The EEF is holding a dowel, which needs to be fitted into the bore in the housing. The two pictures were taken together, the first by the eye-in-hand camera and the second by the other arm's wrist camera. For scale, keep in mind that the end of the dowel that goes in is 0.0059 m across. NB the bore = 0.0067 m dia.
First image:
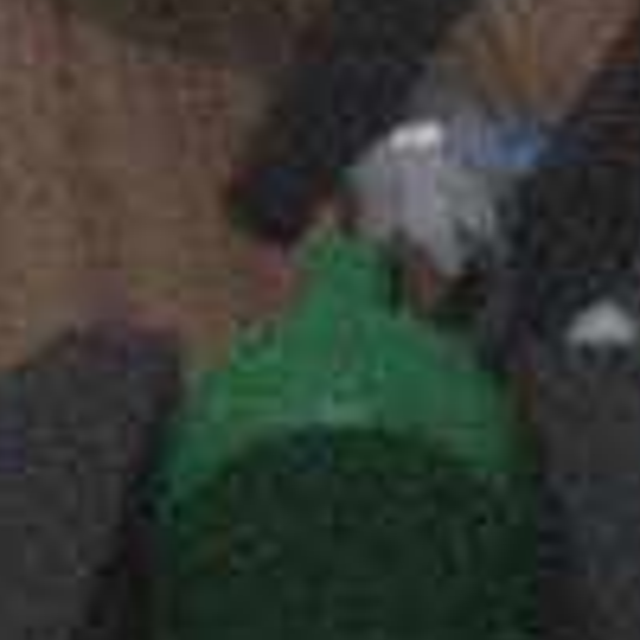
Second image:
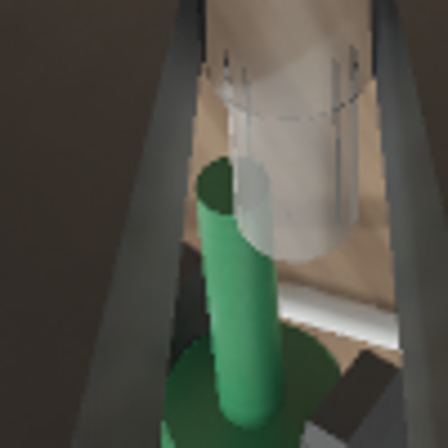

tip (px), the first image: (341, 282)
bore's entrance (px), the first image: (435, 293)
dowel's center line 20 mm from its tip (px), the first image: (341, 403)
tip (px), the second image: (232, 184)
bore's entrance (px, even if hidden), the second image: (296, 210)
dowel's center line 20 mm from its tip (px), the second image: (247, 341)
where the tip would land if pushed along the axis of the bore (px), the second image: (232, 183)
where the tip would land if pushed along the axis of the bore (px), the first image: (341, 281)
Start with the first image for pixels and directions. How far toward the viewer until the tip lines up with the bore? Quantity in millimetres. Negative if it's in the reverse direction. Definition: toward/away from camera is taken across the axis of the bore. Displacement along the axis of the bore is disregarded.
-0.9
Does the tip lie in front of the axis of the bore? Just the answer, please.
yes
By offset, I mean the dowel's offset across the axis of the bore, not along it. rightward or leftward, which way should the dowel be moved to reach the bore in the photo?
rightward
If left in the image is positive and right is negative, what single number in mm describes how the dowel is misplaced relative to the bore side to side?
+5.7 mm
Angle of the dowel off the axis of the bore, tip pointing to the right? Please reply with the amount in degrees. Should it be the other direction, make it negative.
-1
